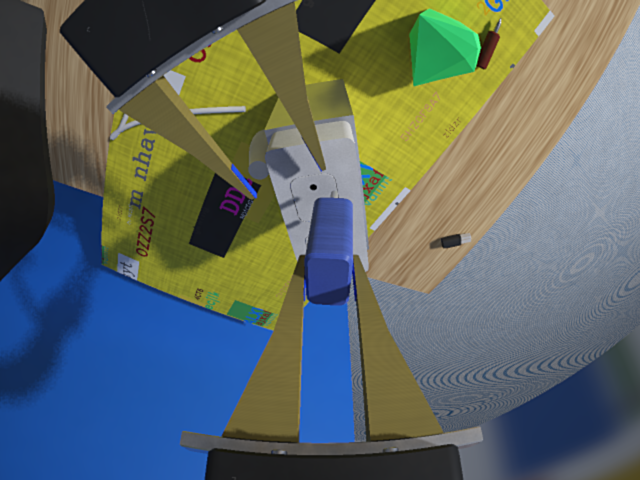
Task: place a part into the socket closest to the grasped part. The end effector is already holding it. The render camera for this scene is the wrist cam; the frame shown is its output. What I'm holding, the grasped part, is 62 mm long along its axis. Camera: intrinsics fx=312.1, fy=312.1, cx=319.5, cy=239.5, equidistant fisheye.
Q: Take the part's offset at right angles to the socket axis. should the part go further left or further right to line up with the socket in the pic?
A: further left

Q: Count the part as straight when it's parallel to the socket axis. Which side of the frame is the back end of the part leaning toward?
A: Left

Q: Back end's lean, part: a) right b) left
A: b

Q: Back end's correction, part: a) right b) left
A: a

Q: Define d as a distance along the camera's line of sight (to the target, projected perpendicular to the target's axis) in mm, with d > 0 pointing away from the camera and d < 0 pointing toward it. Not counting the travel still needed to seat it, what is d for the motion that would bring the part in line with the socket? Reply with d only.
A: 4

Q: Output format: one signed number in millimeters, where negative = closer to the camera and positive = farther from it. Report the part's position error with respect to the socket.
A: -4

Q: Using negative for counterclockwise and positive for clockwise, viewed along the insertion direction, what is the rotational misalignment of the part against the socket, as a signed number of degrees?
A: +10°

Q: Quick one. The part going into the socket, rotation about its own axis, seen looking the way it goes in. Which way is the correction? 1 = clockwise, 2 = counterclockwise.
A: 2

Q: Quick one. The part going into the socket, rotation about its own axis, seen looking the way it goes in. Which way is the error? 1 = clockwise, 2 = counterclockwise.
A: 1
